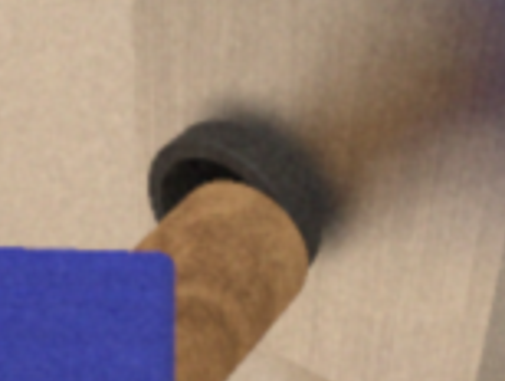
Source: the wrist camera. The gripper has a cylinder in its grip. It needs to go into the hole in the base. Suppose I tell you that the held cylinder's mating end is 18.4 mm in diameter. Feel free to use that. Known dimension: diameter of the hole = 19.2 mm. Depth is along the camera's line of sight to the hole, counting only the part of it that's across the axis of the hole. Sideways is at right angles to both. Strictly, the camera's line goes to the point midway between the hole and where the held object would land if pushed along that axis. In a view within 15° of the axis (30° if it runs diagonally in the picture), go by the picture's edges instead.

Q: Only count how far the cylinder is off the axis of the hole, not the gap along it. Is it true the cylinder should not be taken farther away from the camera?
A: No
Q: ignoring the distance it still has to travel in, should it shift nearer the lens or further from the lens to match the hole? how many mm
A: further from the lens, 1.8 mm
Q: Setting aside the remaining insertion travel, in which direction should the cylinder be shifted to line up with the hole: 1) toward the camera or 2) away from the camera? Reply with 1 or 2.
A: 2
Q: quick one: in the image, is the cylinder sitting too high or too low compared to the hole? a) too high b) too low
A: b
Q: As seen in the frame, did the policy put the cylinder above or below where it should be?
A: Below
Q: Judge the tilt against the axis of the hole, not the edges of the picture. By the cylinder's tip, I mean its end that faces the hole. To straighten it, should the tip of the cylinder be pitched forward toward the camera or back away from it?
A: The tip should be pitched forward toward the camera.
